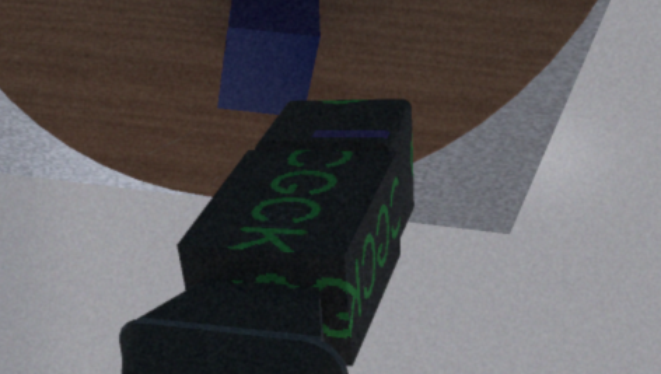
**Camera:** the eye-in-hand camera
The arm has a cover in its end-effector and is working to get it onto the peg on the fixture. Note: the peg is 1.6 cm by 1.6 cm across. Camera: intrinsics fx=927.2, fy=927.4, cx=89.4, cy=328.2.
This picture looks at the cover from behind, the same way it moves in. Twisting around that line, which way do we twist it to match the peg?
Clockwise.
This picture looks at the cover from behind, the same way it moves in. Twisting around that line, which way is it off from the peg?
Counterclockwise.
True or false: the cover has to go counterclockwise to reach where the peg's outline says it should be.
False.
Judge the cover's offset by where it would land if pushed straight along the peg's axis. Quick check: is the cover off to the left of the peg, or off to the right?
It's off to the right.
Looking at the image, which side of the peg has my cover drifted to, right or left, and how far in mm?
Right, 14.0 mm
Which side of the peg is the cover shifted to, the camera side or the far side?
The far side, 7.8 mm.
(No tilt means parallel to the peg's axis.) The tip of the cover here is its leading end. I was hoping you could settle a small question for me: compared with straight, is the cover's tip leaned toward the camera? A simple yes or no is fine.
No
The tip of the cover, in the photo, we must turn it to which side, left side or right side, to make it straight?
left
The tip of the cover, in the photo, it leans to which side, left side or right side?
right
